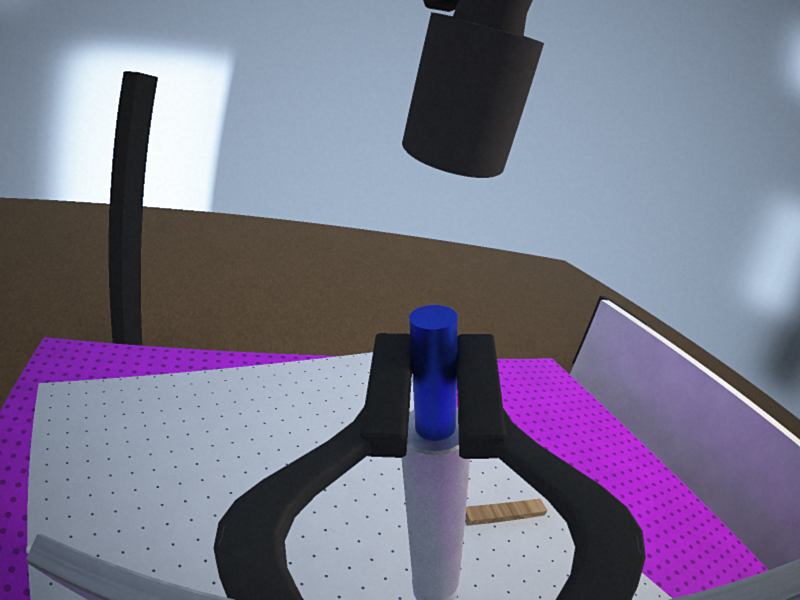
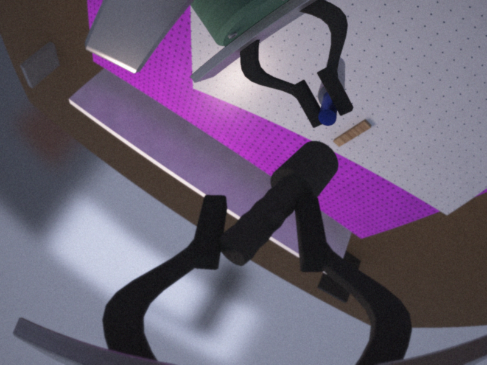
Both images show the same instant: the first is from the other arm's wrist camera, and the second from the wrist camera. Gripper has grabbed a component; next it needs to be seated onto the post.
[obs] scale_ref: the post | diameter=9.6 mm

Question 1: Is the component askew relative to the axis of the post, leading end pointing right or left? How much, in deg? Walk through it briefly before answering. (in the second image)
Leading end at (318, 160)
50 mm back along its center line: (250, 232)
If it were straight, that would be at (297, 249)
The difference has a component of 50.5 px left
At about 3.15 px/mm, that's 50.5 / 3.15 = 16.0 mm
Its tail end leans asin(16.0 / 50) = 19° that way, so its leading end points right
=> Right, 19°

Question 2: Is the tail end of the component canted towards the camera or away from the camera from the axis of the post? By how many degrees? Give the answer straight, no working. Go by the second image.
Away, 1°

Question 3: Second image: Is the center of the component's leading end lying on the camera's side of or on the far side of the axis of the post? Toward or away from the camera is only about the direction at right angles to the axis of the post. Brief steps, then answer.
The second image: leading end at (318, 160), post at (327, 117)
The first image: leading end at (453, 155), post at (433, 316)
Let g be the gap along the axis, d the offset away from the second image's camera, and s the offset to the right in the second image
s ≈ -0.2 mm
In the second image it looks 19.1 mm out along the axis: 0.42 g + 0.91 d = 19.1
In the first image it looks 29.1 mm out along the axis: 0.87 g + 0.38 d + 0.32 s = 29.1
Solving: g = 30.5 mm, d = 6.9 mm
=> Far side
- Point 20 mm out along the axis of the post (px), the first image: (430, 219)
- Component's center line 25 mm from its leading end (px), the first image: (488, 23)
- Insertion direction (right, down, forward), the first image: [0.06, 0.88, 0.46]
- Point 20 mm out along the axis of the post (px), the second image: (324, 135)
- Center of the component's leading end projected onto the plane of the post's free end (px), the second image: (325, 129)
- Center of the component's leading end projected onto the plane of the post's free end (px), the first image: (455, 303)
